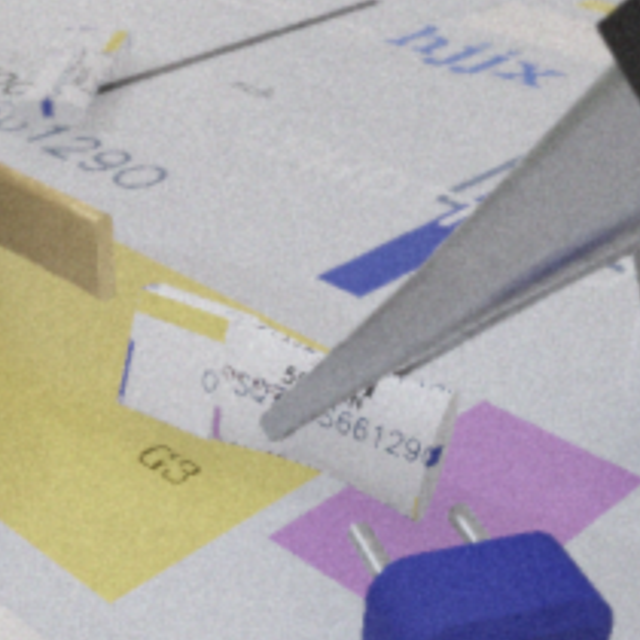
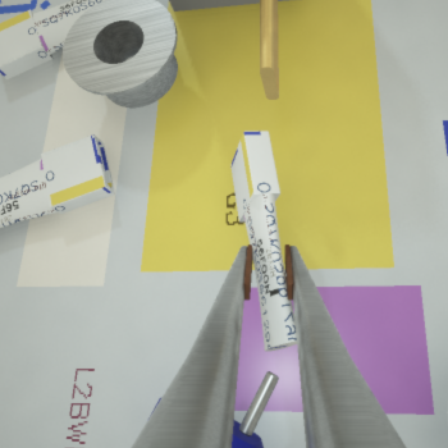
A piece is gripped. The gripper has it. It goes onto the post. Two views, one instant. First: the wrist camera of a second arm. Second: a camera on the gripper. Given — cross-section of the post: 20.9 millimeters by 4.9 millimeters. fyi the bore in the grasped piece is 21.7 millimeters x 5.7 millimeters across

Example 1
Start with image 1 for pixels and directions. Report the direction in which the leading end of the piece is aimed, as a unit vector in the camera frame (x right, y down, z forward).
[-0.81, -0.34, 0.48]

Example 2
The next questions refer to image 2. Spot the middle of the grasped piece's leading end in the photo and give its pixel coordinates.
[248, 148]

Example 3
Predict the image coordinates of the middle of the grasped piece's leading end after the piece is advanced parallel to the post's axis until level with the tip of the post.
[249, 99]

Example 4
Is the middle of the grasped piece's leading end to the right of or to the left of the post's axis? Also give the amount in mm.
left, 7 mm

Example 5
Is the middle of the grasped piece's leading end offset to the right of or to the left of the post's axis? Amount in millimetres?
left, 7 mm

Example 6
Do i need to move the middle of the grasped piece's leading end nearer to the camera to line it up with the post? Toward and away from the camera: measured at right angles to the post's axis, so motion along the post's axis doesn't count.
yes

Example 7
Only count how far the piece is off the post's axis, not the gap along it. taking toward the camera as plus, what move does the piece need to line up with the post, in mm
+10 mm

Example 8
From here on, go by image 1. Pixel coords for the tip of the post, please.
[106, 258]

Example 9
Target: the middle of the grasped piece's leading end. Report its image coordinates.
[140, 343]

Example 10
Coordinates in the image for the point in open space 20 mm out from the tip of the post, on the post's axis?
[169, 291]

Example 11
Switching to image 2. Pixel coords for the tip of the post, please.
[269, 84]

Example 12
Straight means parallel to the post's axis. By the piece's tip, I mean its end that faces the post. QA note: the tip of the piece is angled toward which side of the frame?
Left

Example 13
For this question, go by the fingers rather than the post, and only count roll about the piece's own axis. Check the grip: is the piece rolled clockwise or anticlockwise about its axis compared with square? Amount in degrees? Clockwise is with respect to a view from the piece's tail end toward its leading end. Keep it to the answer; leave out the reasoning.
clockwise, 14°

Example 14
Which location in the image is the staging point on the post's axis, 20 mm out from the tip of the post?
[269, 134]

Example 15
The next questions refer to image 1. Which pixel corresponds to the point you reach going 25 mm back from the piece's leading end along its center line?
[239, 381]

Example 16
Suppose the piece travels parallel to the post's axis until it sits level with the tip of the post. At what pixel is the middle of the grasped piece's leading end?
[77, 308]

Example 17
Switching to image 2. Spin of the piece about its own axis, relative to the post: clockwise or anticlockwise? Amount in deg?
clockwise, 22°

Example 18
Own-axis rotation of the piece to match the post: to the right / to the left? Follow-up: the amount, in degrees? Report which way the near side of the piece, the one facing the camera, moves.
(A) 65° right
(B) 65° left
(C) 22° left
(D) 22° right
C

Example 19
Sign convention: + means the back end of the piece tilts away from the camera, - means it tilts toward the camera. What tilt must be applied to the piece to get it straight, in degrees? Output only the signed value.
+2

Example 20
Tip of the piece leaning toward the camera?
No

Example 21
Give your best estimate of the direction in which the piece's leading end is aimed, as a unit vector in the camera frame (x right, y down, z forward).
[-0.16, -0.91, 0.37]

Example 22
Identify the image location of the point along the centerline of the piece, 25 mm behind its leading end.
[259, 213]

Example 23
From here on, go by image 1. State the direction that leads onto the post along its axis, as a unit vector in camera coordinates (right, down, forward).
[-0.70, -0.42, 0.57]

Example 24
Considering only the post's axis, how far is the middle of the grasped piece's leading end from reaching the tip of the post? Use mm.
21 mm

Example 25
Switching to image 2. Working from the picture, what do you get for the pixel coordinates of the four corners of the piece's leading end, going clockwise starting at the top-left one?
[243, 130], [269, 130], [253, 164], [230, 165]

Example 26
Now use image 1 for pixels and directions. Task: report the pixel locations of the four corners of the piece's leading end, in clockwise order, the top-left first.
[140, 285], [165, 284], [141, 398], [115, 402]

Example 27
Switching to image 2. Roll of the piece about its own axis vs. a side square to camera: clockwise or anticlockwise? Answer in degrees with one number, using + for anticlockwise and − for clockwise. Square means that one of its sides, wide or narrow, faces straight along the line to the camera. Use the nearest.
-17

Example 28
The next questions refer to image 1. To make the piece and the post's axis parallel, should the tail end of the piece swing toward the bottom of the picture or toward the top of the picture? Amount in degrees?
down, 7°

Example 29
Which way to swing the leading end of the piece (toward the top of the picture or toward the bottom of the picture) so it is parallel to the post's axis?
up

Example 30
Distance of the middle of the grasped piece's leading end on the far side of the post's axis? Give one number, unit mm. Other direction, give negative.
-1
